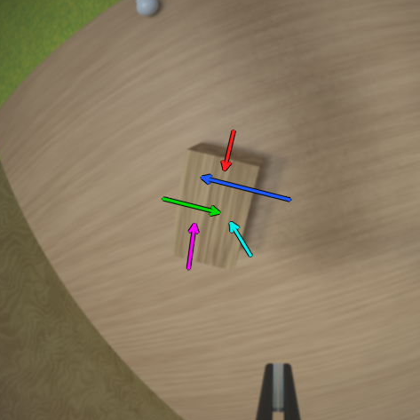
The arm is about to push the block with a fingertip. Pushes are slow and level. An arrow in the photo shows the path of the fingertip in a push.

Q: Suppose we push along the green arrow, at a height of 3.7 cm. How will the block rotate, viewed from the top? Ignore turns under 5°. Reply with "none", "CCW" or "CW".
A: none

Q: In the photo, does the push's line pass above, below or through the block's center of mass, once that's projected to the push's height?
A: Through it

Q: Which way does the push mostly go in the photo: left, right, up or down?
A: right

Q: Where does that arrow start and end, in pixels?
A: From [163, 198] to [218, 212]
